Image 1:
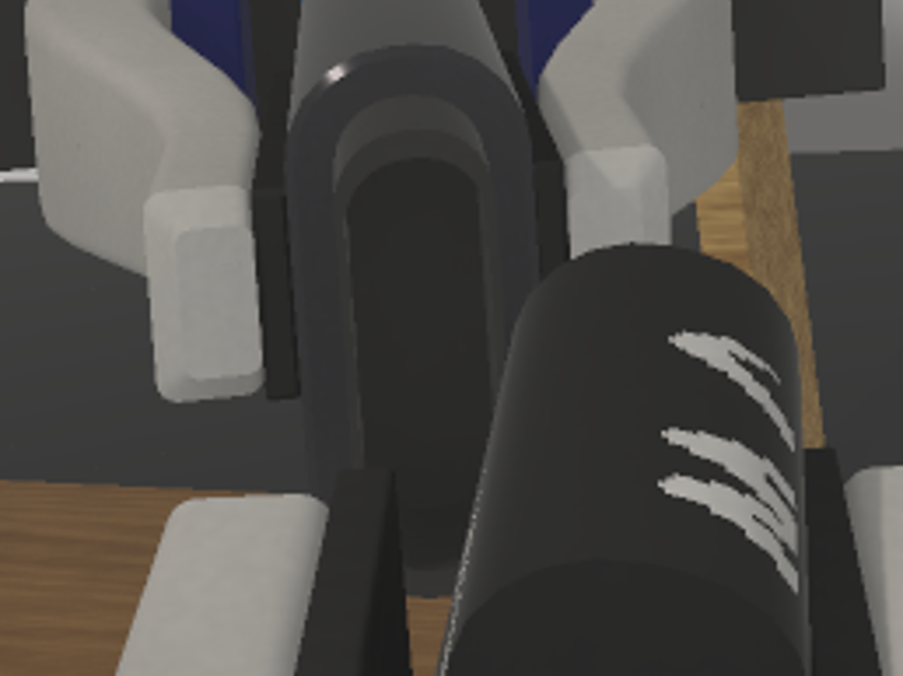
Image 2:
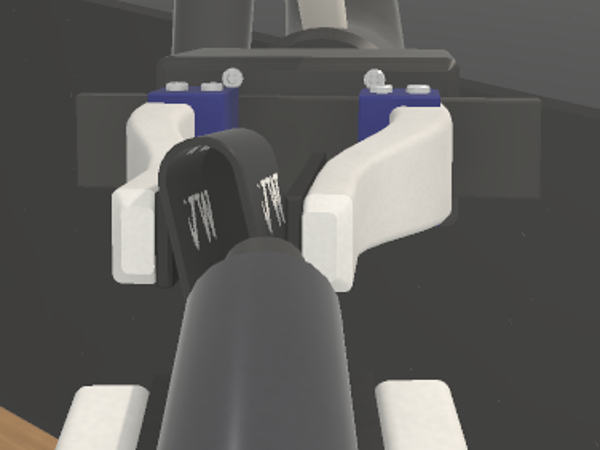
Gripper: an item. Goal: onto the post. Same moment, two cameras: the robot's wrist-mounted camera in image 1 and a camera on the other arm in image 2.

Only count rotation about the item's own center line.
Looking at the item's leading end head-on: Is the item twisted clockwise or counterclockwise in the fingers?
counterclockwise

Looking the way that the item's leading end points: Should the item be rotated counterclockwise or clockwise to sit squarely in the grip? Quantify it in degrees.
counterclockwise, 14 deg

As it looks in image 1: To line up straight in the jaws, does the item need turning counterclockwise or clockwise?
counterclockwise
